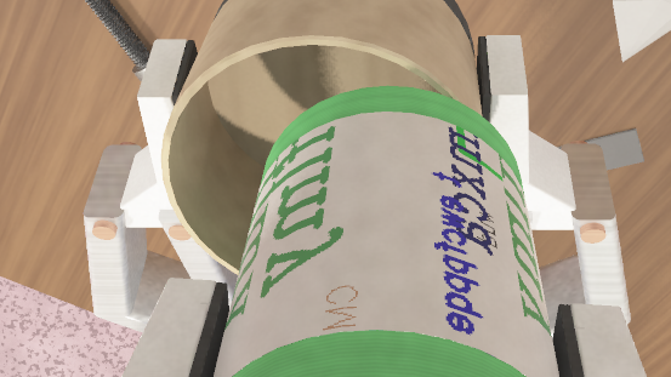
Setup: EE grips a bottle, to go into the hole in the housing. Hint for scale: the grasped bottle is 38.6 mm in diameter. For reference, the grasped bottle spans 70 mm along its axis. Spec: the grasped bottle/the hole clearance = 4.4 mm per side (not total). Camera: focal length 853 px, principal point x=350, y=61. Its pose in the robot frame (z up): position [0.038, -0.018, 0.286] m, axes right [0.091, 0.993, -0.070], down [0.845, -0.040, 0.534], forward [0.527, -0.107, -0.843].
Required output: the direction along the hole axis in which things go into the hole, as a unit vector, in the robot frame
[0.05, -0.01, -1.00]
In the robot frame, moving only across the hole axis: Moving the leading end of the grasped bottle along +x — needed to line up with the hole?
No
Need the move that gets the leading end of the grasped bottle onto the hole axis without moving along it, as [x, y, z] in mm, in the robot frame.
[-1.4, -10.3, 0.0]
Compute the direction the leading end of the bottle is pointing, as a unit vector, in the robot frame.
[0.05, -0.02, -1.00]
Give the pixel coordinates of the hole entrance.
x=322, y=181
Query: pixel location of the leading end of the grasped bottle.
x=391, y=188
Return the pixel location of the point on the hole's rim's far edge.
x=314, y=294
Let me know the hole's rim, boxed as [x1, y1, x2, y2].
[168, 46, 479, 295]
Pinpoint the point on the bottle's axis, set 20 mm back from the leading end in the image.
x=388, y=283
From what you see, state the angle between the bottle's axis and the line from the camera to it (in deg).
38
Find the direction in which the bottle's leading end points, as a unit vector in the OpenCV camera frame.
[0.06, -0.49, 0.87]
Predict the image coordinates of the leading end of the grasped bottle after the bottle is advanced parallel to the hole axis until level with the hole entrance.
x=391, y=187
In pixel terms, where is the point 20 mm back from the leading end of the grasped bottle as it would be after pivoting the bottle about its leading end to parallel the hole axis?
x=387, y=283
